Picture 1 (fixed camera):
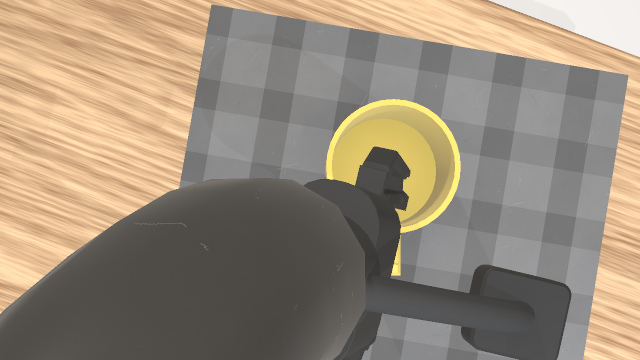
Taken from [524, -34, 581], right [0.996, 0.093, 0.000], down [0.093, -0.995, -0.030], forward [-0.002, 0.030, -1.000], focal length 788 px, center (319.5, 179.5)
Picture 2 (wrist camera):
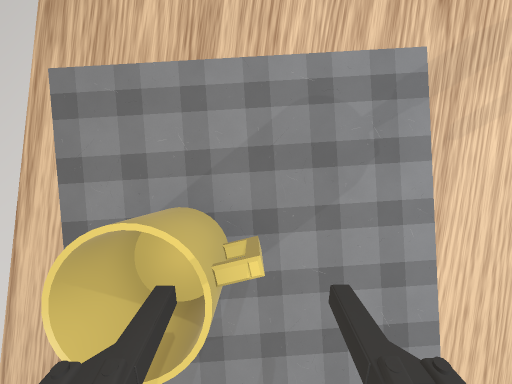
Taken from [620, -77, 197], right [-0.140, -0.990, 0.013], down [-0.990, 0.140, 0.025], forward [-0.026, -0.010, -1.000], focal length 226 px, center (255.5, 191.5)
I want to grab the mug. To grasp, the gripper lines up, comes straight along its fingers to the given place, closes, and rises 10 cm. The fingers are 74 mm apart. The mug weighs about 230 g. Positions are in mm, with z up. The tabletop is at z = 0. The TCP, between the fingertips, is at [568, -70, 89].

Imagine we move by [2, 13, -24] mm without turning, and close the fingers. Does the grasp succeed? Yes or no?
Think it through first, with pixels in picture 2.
Open fingertips: [168, 275] and [294, 274]
Their height above the table: 65 mm
Way in: clear.
The fingers overlap it by 22 mm from their tips.
Width at the pads: 32 mm
Once gripped, the pads press on it about 10° from head-on.
Weight: about 230 g
Center of mass: [173, 268]
The pads can hold that.
Answer: Yes
